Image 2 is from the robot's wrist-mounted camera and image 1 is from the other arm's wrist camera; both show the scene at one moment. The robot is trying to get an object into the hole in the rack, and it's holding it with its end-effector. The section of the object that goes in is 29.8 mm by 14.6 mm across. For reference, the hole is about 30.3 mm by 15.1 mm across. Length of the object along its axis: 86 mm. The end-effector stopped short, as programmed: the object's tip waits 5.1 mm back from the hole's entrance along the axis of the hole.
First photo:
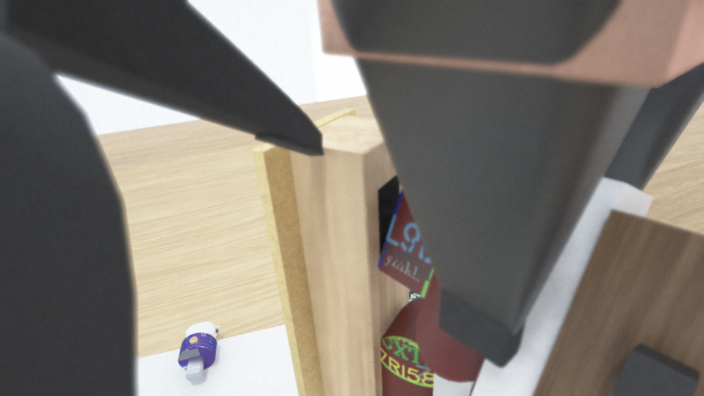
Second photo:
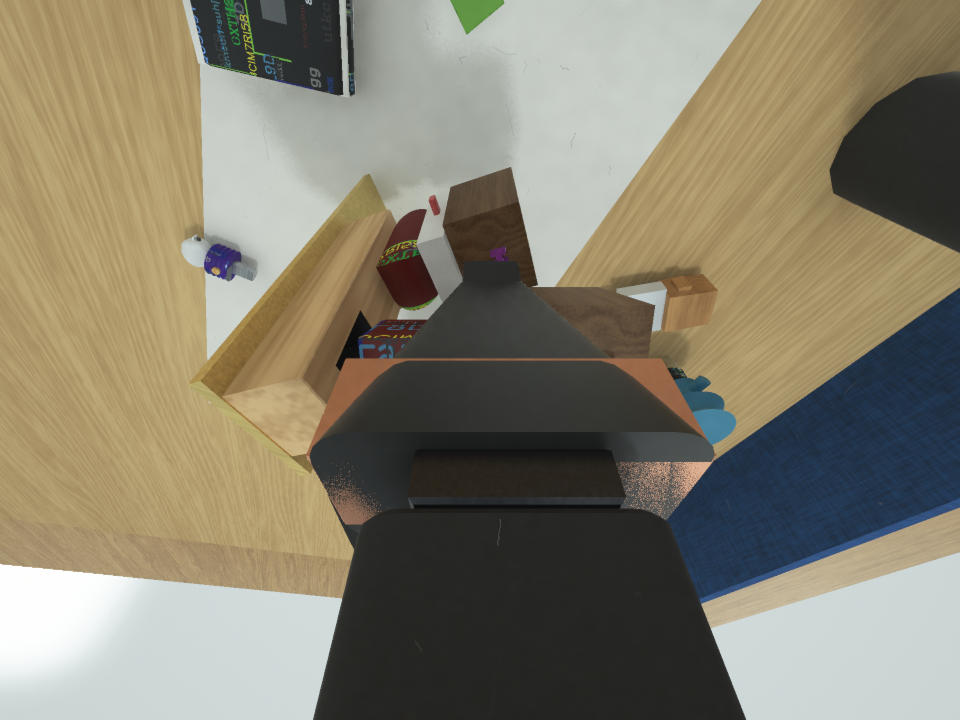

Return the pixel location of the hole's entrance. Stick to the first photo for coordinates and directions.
[389, 222]
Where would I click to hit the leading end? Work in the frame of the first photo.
[404, 224]
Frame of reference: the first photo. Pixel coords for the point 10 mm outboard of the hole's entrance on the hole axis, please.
[418, 229]
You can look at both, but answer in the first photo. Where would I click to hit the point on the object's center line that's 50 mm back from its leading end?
[563, 302]
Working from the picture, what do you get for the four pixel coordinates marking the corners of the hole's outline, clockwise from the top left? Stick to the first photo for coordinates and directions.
[377, 190], [399, 171], [399, 248], [380, 271]
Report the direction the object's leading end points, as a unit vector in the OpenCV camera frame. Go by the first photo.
[-0.65, -0.32, 0.69]
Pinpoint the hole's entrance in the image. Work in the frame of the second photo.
[360, 350]
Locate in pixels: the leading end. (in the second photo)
[372, 347]
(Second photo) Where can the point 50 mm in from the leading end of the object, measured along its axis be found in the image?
[513, 347]
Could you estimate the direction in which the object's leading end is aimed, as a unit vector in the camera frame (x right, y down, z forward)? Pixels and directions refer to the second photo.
[-1.00, 0.00, 0.00]
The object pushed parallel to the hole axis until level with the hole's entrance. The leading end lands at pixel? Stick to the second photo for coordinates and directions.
[359, 351]
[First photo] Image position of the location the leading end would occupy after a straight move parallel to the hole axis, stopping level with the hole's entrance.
[390, 221]
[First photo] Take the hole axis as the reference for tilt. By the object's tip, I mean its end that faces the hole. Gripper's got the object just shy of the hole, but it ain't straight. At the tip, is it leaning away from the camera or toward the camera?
Away
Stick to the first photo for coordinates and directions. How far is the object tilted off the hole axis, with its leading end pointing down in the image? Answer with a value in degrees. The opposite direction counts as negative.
-10
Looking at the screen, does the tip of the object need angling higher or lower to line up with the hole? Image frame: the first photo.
Lower
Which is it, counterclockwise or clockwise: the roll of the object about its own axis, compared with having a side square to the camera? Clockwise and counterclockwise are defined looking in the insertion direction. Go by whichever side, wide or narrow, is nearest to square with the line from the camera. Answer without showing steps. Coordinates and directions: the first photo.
Counterclockwise
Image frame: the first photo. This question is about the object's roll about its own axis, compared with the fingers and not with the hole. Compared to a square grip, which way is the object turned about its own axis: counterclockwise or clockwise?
Clockwise
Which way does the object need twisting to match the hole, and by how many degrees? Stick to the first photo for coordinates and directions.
Counterclockwise, 25°
